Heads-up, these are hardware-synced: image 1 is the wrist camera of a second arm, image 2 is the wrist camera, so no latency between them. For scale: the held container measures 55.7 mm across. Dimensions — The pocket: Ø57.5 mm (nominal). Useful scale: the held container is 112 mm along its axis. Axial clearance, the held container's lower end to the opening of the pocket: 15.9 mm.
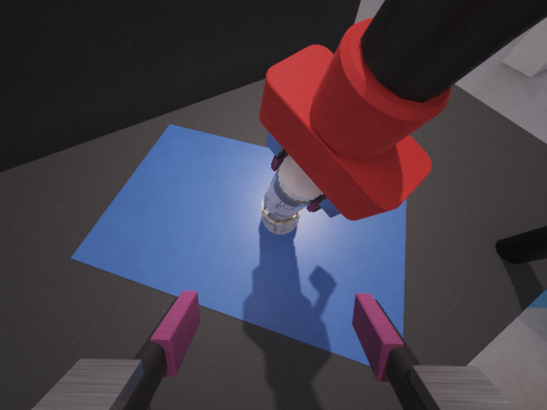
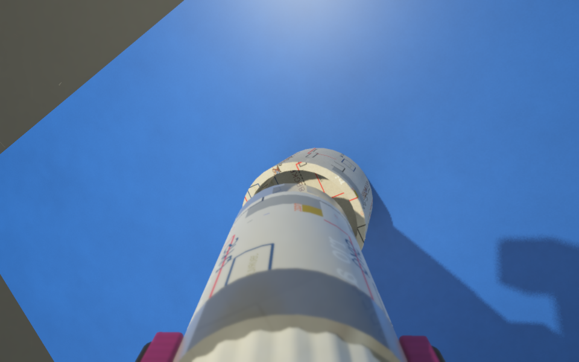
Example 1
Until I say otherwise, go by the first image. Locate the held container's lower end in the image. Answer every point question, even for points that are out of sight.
[281, 201]

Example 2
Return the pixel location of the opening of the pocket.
[281, 205]

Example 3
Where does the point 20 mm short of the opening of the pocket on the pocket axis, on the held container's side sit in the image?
[281, 200]

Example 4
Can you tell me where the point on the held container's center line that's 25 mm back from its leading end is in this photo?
[285, 197]

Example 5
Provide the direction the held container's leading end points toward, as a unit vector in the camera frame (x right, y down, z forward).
[-0.19, 0.24, 0.95]

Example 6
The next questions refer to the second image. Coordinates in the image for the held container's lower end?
[291, 239]

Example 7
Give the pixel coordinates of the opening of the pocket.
[300, 225]

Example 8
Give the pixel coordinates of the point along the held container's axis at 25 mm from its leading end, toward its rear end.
[291, 264]

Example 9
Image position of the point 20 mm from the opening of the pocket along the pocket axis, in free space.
[289, 240]

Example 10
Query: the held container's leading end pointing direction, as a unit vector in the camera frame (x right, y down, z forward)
[0.02, -0.25, 0.97]

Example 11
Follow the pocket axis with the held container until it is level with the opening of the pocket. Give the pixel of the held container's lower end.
[300, 227]

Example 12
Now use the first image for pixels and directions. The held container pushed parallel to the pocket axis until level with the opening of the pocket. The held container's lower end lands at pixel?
[280, 206]

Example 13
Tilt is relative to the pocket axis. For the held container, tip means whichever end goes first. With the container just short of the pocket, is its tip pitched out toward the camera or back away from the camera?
Back away from the camera

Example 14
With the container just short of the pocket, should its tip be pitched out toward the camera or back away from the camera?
Out toward the camera

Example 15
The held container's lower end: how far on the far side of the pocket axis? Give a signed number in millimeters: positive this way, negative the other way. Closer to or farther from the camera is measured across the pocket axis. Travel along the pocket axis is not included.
-1.0

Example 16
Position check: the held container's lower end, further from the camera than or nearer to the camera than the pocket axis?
Nearer

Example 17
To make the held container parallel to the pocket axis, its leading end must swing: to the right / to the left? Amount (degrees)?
Right, 12°

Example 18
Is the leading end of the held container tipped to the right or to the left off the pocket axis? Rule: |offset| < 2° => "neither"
Left

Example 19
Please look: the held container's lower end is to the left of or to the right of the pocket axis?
Left
